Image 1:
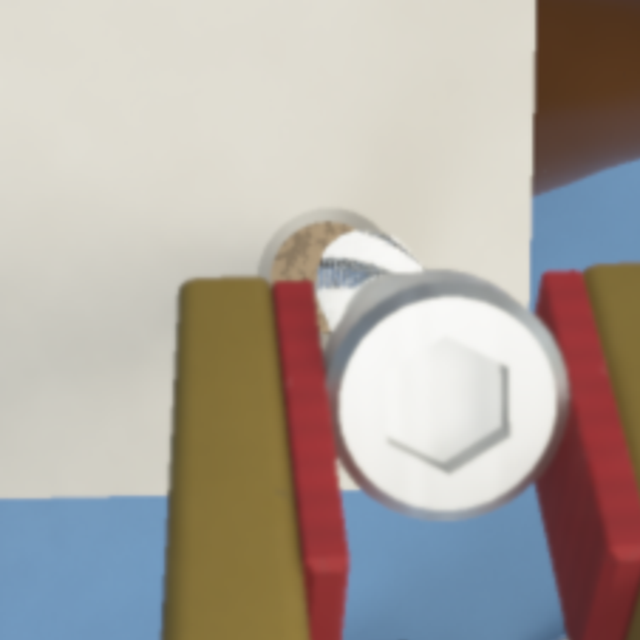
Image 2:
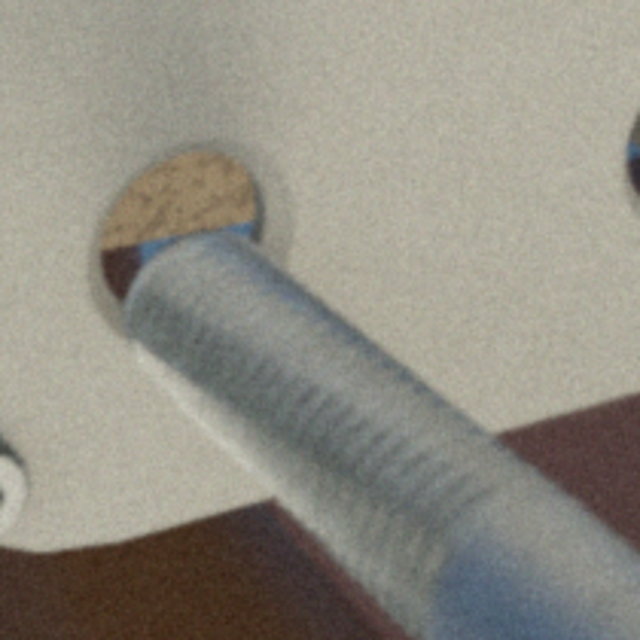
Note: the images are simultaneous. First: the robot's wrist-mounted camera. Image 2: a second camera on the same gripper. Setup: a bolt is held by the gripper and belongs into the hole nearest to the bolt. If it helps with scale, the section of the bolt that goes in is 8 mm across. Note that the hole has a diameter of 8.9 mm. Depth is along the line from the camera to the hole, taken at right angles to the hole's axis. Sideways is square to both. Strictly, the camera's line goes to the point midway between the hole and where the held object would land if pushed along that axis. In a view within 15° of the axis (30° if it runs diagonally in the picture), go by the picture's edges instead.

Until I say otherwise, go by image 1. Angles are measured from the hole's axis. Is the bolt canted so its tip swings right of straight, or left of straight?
Right

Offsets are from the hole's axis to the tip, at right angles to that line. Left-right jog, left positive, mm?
3 mm
